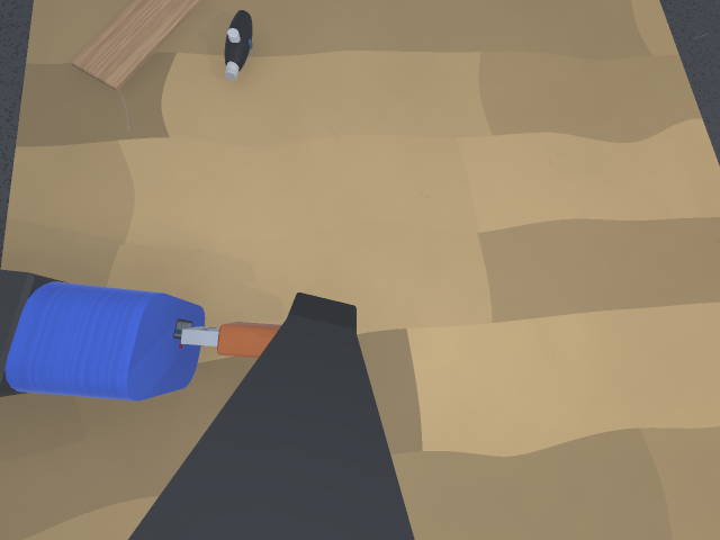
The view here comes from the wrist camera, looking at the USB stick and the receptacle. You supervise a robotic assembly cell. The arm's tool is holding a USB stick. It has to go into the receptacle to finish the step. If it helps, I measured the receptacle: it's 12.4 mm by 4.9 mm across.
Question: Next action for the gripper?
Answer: Swing the USB stick's rear end 5° further from the camera, pivoting on its tip. Turn it 8° clockwise, as seen from its rear end. Move the USB stick 1.4 mm toward the top of the picture and 2.9 mm further from the camera. Then slide it straight in.
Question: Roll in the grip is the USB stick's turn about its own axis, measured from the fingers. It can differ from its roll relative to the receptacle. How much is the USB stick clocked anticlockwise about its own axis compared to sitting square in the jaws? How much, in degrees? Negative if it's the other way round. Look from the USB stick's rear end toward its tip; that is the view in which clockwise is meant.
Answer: -25
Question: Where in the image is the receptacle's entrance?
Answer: (183, 329)
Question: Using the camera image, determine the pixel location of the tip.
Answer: (190, 334)
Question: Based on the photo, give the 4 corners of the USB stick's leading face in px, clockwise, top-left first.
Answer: (181, 329), (199, 326), (198, 339), (180, 344)
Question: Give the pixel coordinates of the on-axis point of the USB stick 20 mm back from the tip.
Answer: (252, 339)
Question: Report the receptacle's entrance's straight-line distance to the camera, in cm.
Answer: 12.8 cm
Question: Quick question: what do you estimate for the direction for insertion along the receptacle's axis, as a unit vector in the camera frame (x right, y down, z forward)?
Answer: [-0.99, -0.12, -0.08]
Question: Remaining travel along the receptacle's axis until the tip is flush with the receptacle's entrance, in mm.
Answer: 3.5 mm
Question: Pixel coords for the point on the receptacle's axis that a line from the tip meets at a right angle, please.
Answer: (194, 330)
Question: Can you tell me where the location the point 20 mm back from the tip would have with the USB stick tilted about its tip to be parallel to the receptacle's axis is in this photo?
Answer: (253, 340)
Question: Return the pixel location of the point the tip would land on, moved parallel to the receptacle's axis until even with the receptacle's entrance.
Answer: (179, 333)
